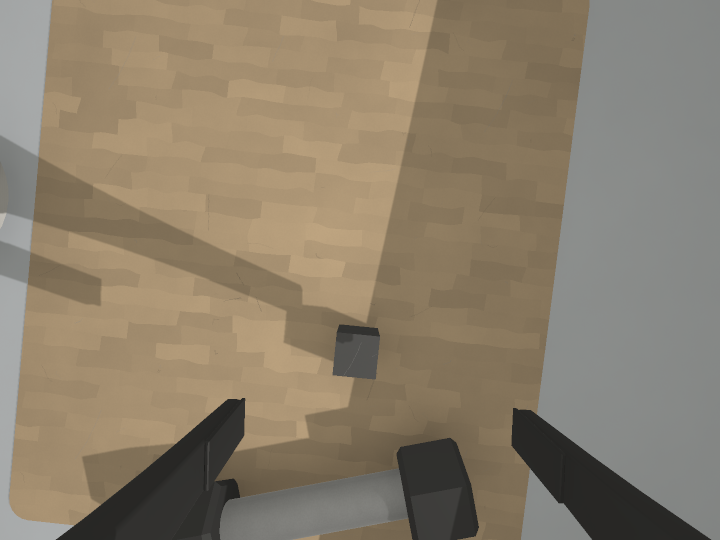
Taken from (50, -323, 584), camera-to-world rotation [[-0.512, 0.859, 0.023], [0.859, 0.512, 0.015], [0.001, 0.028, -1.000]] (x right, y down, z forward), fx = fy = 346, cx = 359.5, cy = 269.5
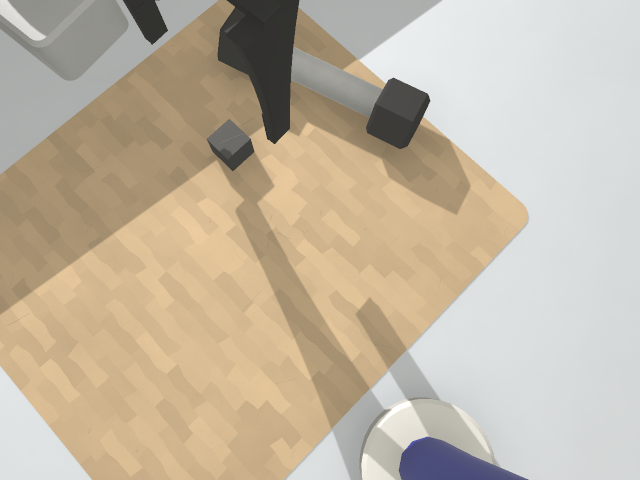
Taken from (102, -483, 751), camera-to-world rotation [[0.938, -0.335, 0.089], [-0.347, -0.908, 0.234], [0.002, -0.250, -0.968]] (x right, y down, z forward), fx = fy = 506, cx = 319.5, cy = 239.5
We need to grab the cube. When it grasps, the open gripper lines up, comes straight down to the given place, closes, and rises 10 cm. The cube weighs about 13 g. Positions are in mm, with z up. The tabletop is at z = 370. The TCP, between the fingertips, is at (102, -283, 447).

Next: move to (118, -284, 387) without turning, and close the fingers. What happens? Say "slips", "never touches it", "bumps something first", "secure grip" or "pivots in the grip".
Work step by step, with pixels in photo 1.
Open fingertips: (263, 392) and (449, 399)
Their height above the table: 17 mm
Way in: clear.
Between the pads: nothing. They close 5 mm to the side of it.
Answer: never touches it

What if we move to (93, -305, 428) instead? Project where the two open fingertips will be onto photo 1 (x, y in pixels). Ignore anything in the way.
(228, 357) and (463, 365)

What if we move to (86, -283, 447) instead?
(264, 383) and (532, 393)

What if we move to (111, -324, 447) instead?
(145, 384) and (413, 394)

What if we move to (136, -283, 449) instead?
(199, 492) and (470, 501)
